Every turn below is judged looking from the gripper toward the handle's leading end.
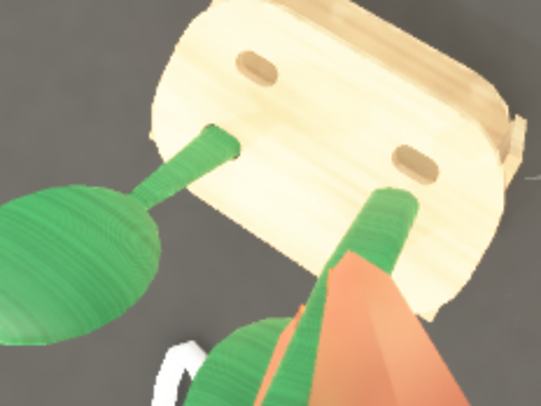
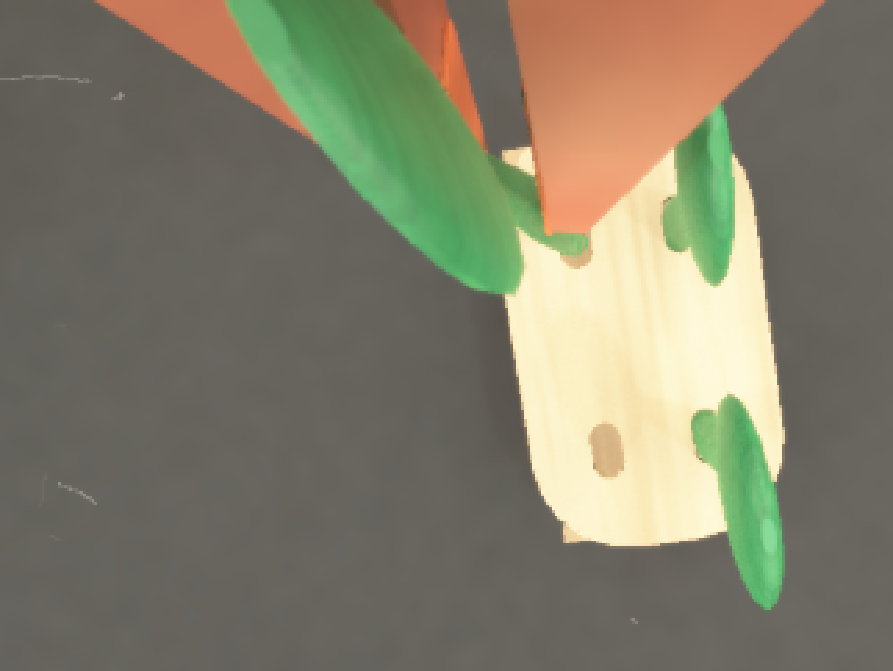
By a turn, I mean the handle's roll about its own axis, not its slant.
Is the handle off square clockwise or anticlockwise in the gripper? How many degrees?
anticlockwise, 32°
